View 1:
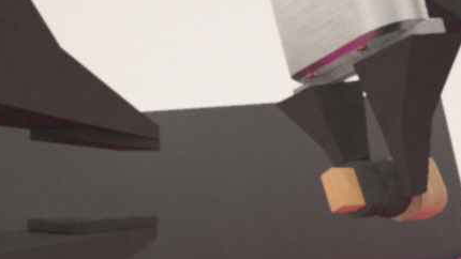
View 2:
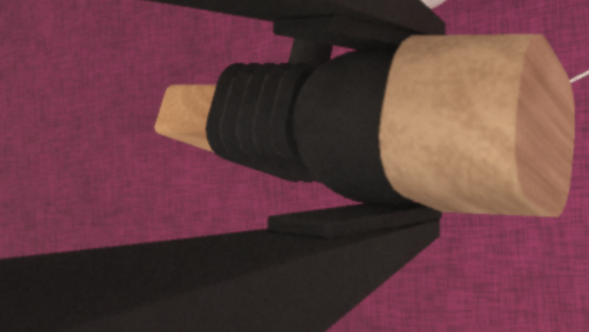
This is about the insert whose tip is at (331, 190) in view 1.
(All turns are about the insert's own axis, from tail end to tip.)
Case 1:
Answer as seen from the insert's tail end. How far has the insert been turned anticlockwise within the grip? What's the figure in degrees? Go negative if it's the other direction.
-17
